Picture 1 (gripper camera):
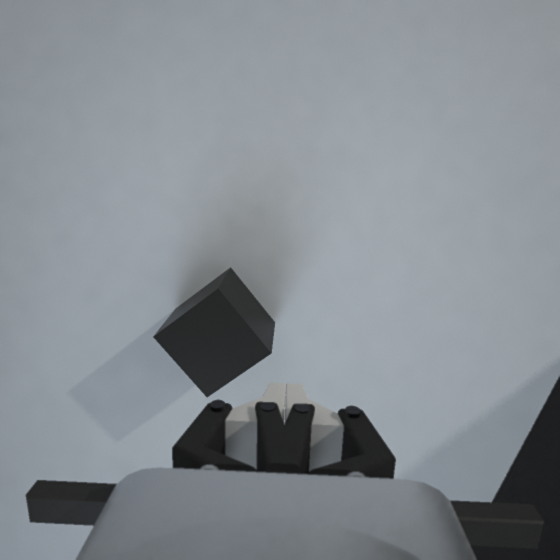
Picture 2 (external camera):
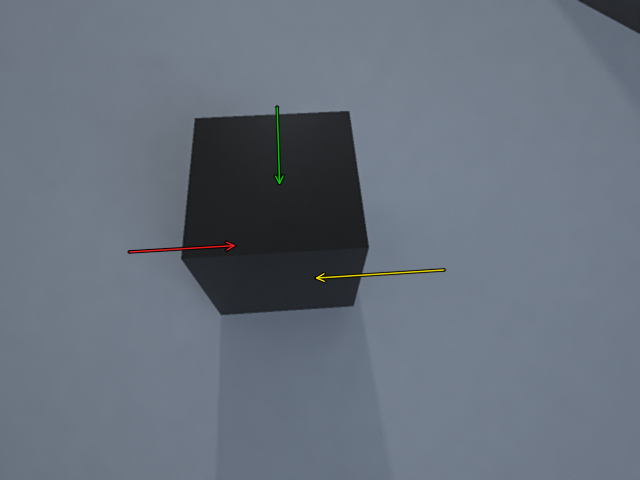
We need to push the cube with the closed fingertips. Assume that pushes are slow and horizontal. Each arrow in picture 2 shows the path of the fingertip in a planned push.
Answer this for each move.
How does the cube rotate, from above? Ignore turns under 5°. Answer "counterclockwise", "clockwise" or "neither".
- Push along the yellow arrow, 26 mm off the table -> clockwise
